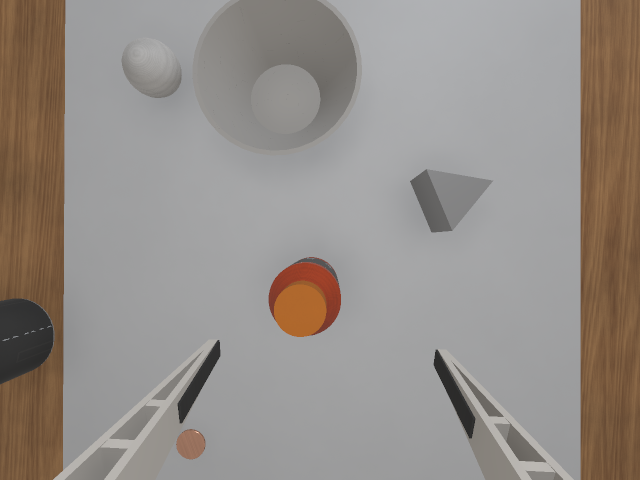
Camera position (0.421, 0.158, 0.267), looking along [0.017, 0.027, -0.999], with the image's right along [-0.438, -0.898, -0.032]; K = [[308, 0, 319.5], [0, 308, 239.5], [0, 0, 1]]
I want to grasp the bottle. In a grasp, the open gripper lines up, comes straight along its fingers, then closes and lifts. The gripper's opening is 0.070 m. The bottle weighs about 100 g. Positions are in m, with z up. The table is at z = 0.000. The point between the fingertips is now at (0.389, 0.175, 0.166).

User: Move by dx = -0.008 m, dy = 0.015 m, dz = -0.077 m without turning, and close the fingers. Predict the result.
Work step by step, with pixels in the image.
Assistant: Open fingertips: (250, 325) and (371, 330)
Their height above the table: 0.090 m
Way in: clear.
The fingers overlap it by 0.013 m from their tips.
They meet a corner or a slope.
That's too steep for friction to hold.
Answer: It slips out as the fingers close.
